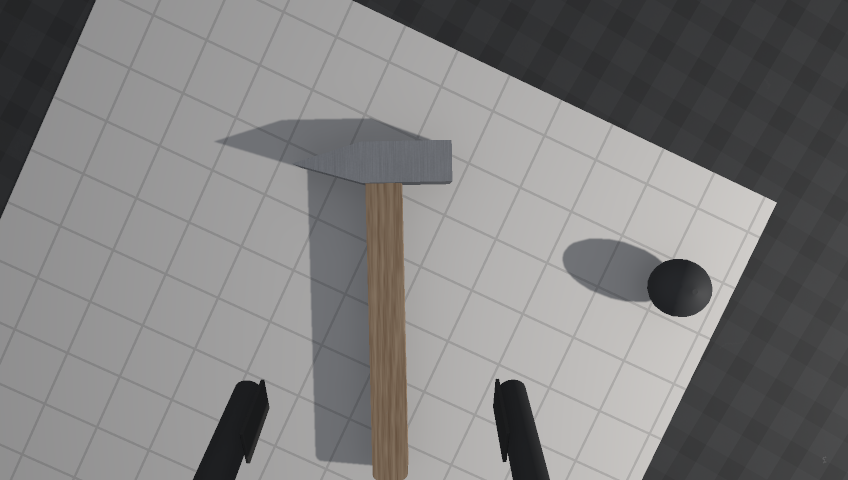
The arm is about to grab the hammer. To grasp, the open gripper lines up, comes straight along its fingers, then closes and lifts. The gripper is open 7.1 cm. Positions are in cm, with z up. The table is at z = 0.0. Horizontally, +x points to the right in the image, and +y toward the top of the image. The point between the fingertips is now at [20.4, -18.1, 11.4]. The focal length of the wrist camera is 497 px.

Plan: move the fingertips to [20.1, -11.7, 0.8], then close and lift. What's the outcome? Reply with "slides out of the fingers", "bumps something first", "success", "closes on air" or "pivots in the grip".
success

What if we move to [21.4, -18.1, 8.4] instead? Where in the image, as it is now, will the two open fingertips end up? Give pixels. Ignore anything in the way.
[319, 365] and [509, 364]

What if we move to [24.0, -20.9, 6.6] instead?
[390, 420] and [562, 419]

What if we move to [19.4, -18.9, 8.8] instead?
[263, 391] and [457, 390]

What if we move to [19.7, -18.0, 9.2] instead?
[267, 370] and [466, 369]
